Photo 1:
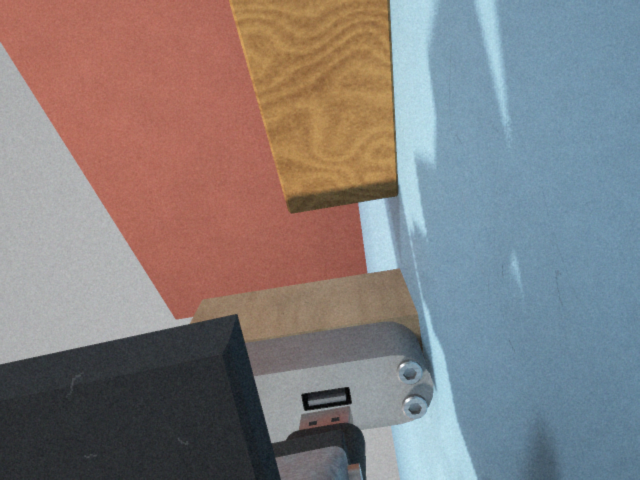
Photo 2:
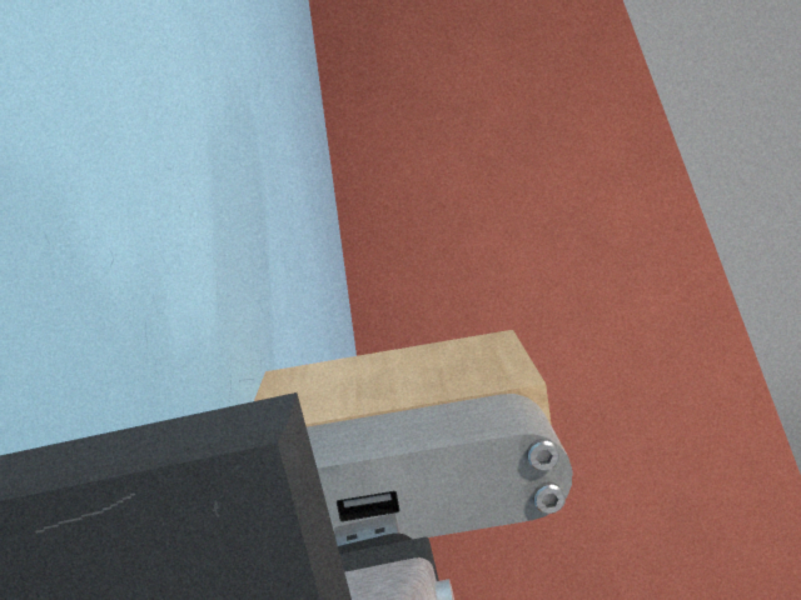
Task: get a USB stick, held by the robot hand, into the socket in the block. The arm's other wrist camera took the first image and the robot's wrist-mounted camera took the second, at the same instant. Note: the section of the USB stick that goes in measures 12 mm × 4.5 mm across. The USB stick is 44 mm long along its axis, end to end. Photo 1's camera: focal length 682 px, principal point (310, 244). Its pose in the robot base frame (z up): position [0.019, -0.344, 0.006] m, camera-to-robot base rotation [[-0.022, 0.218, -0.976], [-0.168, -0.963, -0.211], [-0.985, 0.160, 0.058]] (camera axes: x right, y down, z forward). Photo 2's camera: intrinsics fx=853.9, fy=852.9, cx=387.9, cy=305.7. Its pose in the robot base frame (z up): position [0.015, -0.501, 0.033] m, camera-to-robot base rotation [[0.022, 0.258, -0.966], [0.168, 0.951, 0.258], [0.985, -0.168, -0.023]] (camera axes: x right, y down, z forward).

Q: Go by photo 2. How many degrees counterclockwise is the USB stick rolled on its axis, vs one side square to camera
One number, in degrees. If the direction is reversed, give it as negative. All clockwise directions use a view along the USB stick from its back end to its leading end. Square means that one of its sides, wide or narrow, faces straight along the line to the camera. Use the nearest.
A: 9
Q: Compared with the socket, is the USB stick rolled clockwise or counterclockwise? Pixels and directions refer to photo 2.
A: Counterclockwise
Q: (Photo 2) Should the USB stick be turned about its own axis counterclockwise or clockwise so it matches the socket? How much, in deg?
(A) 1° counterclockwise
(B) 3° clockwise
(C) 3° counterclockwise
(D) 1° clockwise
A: B
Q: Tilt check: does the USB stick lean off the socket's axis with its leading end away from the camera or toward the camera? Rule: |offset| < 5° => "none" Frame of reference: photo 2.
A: none
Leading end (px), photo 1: (327, 417)
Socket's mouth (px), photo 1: (326, 398)
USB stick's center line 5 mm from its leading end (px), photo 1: (326, 428)
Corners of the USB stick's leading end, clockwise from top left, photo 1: (300, 413), (349, 405), (353, 422), (304, 430)
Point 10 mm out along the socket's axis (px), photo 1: (326, 418)
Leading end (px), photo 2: (367, 530)
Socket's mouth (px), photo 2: (368, 506)
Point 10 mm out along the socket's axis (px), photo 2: (367, 530)
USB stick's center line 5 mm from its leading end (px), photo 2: (368, 542)
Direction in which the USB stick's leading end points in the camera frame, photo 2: [-0.07, -0.23, 0.97]
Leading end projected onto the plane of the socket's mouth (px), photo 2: (367, 506)
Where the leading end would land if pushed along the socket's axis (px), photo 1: (327, 399)
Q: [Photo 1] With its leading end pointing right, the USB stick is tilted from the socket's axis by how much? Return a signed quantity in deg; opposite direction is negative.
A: 3
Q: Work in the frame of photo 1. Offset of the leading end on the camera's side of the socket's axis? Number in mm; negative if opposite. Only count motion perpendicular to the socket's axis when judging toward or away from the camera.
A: 0.0
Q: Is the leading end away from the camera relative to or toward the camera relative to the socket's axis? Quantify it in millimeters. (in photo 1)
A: 0.0 mm
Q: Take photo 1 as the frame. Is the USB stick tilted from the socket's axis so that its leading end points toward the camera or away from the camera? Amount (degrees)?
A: 0°
